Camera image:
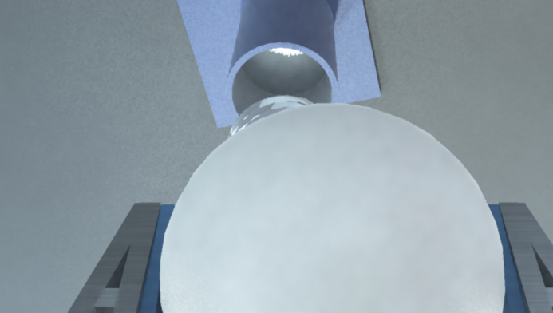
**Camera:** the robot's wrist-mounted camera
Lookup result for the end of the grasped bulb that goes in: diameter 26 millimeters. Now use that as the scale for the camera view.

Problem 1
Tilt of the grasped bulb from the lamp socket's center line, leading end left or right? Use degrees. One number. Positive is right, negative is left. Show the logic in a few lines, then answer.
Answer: Leading end at [281, 146]
50 mm back along its center line: [322, 248]
If it were straight, that would be at [271, 296]
The difference has a component of 46.7 px right
At about 5.84 px/mm, that's 46.7 / 5.84 = 8.0 mm
Its rear end leans asin(8.0 / 50) = 9° that way, so its leading end points left
Answer: -9

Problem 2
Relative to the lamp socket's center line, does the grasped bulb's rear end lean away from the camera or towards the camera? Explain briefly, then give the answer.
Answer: Leading end at [281, 146]
50 mm back along its center line: [322, 248]
If it were straight, that would be at [271, 296]
The difference has a component of 44.4 px towards the camera
At about 4.53 px/mm, that's 44.4 / 4.53 = 9.8 mm
Its rear end leans asin(9.8 / 50) = 11° that way, so its leading end points away from the camera
Answer: Towards

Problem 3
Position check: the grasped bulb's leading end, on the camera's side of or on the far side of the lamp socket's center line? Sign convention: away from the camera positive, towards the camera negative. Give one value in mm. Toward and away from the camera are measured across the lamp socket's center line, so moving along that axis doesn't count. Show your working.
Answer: Leading end at [281, 146], lamp socket at [282, 94]
Gap along the axis ≈ 33.7 mm
Pushed straight in, it lands at [285, 81]
Its miss has a component of 13.3 px towards the camera
Scale that way ≈ 3.3 px/mm
Offset = 13.3 / 3.3 = 4.0 mm
Answer: -4.0
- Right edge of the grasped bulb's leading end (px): [330, 146]
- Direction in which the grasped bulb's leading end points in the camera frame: [-0.18, -0.31, 0.93]
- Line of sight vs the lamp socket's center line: 27 degrees
